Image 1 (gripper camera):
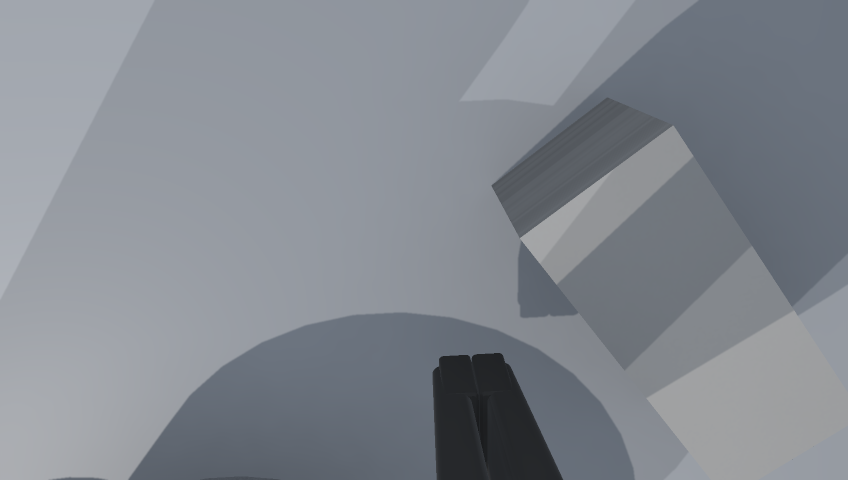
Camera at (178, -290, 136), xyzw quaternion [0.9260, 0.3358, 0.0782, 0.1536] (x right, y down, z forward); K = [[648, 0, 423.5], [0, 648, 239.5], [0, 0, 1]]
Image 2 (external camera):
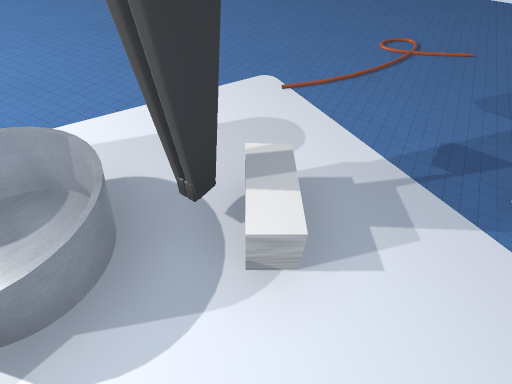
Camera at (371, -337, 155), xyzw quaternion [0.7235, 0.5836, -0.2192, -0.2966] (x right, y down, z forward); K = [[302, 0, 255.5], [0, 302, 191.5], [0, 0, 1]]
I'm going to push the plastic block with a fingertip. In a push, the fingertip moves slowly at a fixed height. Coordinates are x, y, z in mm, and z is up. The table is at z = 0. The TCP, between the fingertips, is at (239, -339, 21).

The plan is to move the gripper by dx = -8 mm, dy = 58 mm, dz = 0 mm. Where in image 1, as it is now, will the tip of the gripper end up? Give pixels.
(648, 163)

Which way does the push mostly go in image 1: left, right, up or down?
up

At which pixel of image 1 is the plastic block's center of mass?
(665, 293)

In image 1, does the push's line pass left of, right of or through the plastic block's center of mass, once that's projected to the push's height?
Left of it

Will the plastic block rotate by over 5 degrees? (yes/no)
yes

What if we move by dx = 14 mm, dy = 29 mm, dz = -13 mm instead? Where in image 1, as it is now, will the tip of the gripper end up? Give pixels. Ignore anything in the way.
(600, 309)

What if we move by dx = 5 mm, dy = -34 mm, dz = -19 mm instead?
(389, 454)

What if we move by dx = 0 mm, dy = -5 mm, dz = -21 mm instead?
(447, 361)
